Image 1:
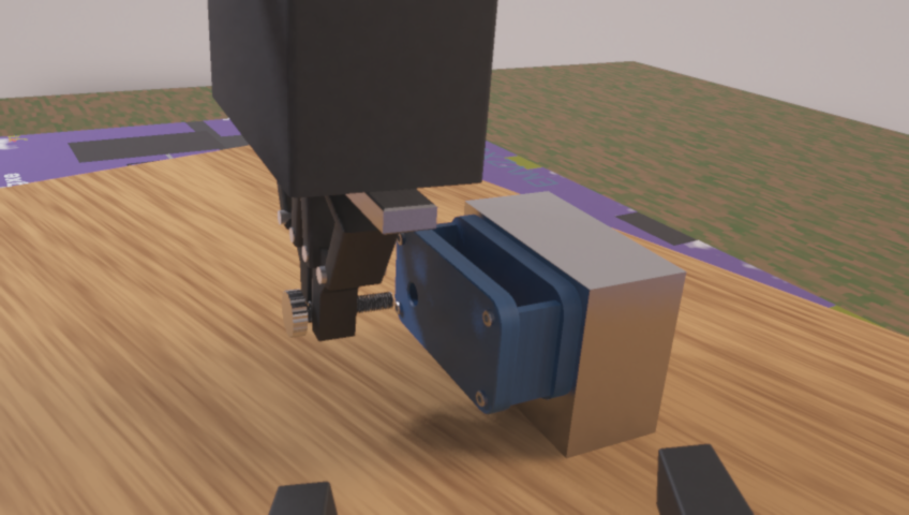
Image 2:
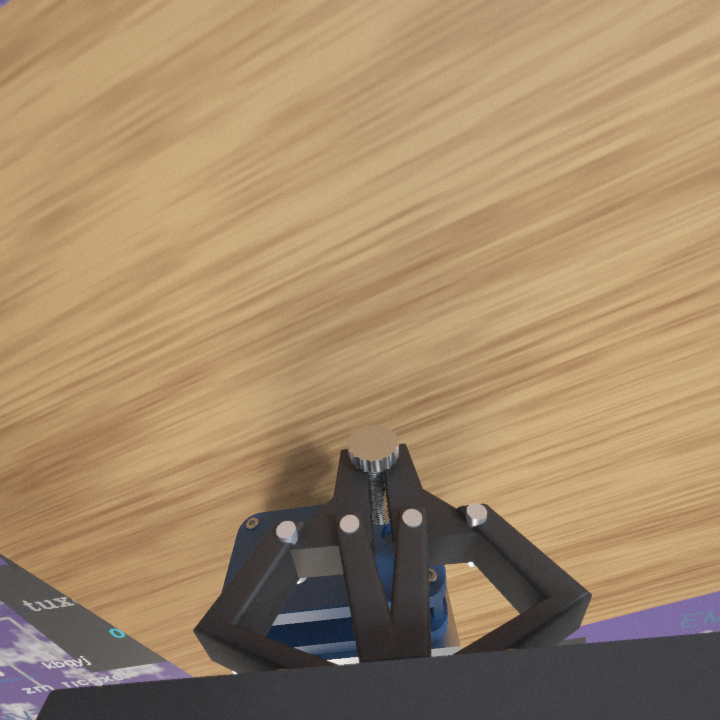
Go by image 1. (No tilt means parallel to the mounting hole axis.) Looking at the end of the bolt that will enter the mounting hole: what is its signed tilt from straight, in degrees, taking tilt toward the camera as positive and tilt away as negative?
2°
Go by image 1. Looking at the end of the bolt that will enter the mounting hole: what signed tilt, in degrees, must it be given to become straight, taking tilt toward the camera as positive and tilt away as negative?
-2°
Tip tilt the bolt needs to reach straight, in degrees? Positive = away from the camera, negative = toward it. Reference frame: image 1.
+2°
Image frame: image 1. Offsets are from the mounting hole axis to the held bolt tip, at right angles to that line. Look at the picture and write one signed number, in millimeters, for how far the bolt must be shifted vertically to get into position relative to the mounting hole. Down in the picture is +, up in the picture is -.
-0.7 mm
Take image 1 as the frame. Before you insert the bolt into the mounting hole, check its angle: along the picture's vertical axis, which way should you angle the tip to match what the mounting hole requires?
Up
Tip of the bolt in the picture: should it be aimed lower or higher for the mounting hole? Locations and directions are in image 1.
higher
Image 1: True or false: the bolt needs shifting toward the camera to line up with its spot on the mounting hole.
False
